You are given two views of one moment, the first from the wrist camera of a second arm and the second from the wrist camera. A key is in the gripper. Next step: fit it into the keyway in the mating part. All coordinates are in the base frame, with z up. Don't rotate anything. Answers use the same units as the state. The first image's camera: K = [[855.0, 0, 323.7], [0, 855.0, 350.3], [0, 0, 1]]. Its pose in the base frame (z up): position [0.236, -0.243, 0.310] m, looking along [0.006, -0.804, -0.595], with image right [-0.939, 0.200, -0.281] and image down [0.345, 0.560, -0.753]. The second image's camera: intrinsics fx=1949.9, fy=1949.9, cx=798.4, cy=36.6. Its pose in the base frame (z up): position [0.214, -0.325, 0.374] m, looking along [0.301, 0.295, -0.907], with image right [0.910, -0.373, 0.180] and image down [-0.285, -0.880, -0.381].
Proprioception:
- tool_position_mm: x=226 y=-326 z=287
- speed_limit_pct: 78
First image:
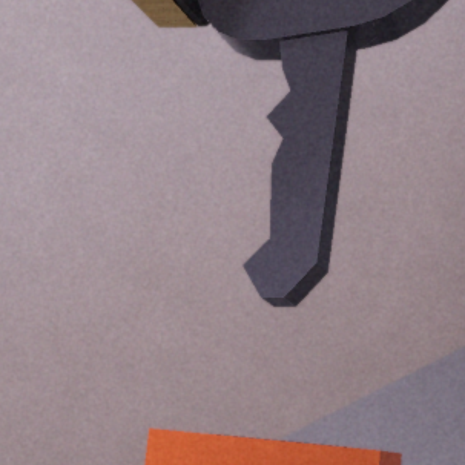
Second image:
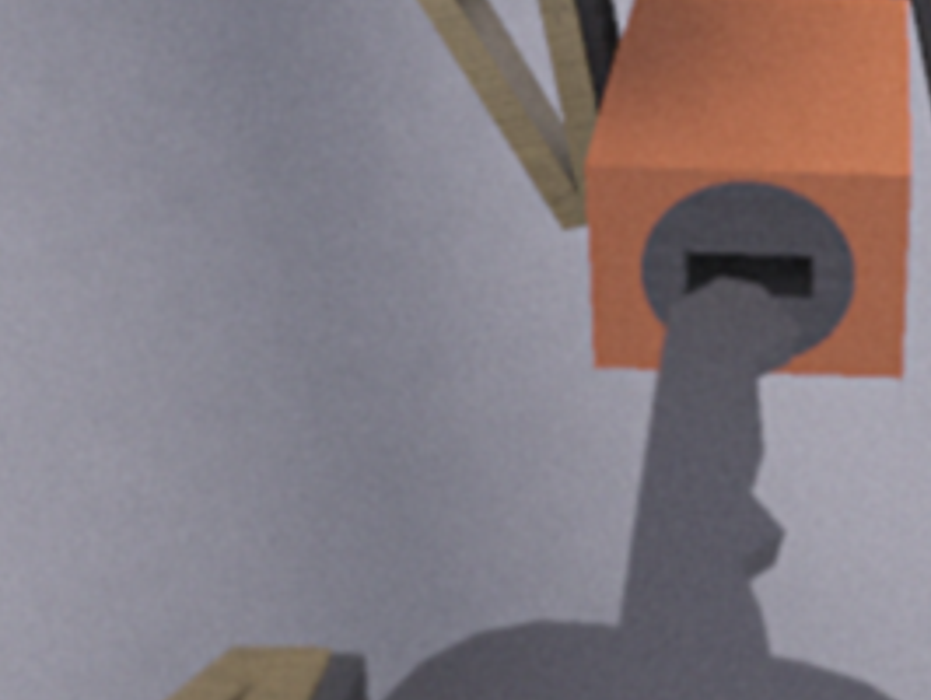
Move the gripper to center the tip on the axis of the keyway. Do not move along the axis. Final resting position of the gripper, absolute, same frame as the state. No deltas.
x=225 y=-330 z=283
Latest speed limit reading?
78%
